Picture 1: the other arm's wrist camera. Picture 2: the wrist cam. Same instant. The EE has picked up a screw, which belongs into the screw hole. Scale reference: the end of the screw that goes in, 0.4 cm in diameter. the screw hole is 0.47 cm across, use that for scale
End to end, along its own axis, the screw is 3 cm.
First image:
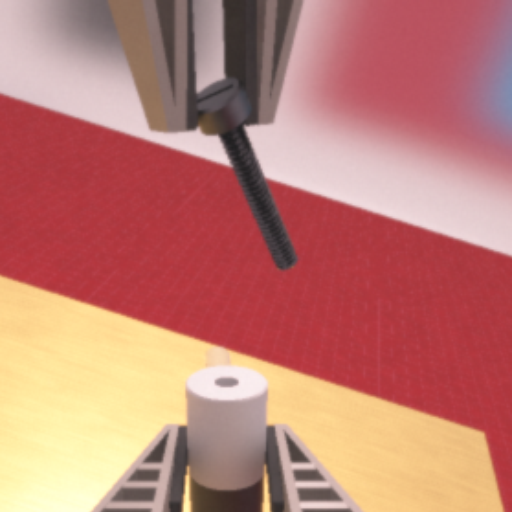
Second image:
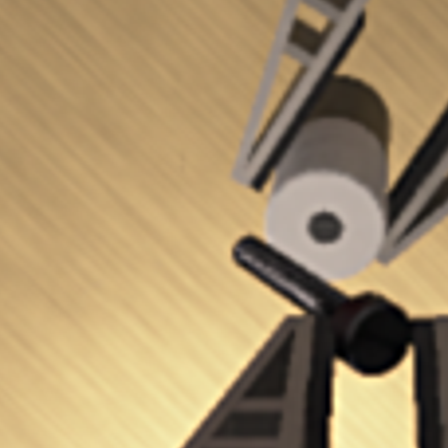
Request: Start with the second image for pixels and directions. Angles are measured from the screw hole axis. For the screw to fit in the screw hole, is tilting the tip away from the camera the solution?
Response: No
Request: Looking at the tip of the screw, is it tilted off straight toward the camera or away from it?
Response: Away
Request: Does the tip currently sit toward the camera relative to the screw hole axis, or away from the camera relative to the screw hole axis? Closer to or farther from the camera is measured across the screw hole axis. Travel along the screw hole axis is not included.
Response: toward
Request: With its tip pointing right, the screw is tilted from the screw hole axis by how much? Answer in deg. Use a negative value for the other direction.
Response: -29
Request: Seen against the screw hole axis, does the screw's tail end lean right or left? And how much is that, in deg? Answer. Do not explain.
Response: right, 29°
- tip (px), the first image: [287, 262]
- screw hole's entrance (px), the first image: [226, 382]
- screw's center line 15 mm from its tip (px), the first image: [255, 187]
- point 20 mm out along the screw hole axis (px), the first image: [226, 277]
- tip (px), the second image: [247, 251]
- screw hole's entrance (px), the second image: [325, 228]
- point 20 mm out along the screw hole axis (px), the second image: [315, 299]
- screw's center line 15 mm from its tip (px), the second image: [309, 292]
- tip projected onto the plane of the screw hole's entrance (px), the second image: [266, 171]
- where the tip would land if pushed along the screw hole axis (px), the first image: [281, 388]
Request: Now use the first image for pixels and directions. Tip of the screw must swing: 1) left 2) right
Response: 1
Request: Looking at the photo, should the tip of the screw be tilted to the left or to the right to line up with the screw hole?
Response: To the left.
